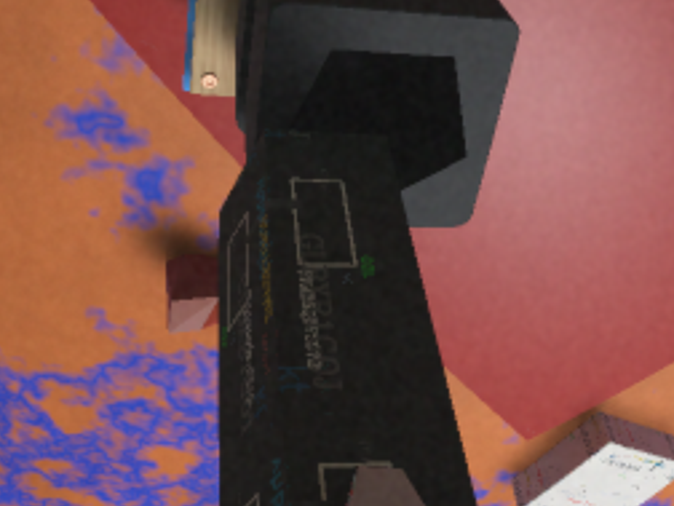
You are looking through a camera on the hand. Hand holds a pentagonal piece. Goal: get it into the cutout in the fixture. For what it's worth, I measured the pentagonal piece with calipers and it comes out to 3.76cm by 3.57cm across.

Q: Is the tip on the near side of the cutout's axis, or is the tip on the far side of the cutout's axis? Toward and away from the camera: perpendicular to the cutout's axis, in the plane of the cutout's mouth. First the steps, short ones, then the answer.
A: Tip at x=315, y=194, cutout at x=380, y=127
Gap along the axis ≈ 3.2 mm
Pushed straight in, it lands at x=313, y=185
Its miss has a component of 41.2 px to the far side
Scale that way ≈ 4.08 px/mm
Offset = 41.2 / 4.08 = 10.1 mm
So: Far side

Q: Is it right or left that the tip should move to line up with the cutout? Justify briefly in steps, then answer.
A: Tip at x=315, y=194, cutout at x=380, y=127
Gap along the axis ≈ 3.2 mm
Pushed straight in, it lands at x=313, y=185
Its miss has a component of 77.9 px left
Scale that way ≈ 5.03 px/mm
Offset = 77.9 / 5.03 = 15.5 mm
So: Right

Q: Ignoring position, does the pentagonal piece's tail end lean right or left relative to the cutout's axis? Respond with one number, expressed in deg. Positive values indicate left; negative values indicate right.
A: 2

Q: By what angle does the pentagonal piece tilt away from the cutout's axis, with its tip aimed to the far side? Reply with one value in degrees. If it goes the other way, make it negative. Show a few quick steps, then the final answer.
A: If it were straight, the pentagonal piece would be seen about 37° from end-on
It's seen about 43° from end-on
Its tail end leans 43 - 37 = 6° to the far side, so its tip points to the near side
So: -6

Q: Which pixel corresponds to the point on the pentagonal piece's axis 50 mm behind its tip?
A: x=342, y=407

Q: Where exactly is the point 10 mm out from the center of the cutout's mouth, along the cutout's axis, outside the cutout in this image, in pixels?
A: x=389, y=156

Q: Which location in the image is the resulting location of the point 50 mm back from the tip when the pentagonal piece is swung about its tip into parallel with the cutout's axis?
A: x=348, y=389

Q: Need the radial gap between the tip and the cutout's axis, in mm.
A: 18.5 mm
